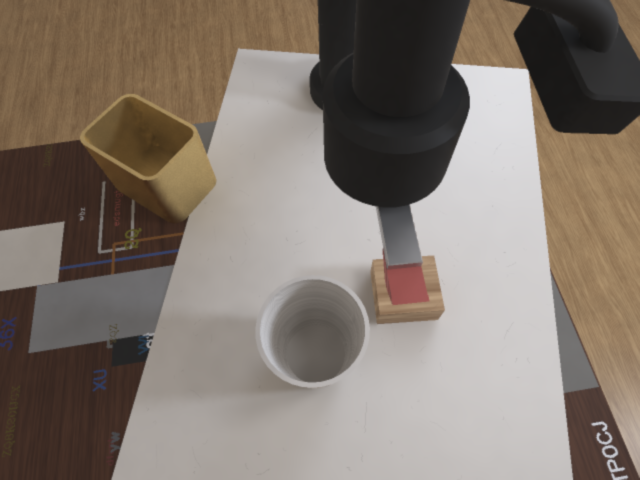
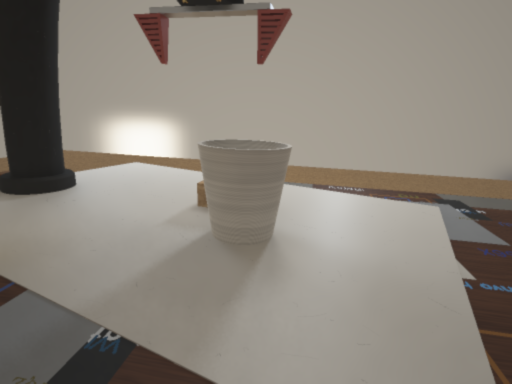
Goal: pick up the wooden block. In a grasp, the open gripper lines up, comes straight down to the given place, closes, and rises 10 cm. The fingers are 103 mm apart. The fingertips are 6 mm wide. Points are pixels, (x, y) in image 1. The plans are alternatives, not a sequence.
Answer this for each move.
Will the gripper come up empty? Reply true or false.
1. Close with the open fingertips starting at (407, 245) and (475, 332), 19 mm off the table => true
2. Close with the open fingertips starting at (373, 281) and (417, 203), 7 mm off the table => true
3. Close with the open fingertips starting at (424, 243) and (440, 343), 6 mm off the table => false
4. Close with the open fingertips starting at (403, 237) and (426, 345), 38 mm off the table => true
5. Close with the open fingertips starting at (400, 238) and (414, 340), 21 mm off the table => false
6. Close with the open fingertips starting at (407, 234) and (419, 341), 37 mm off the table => true
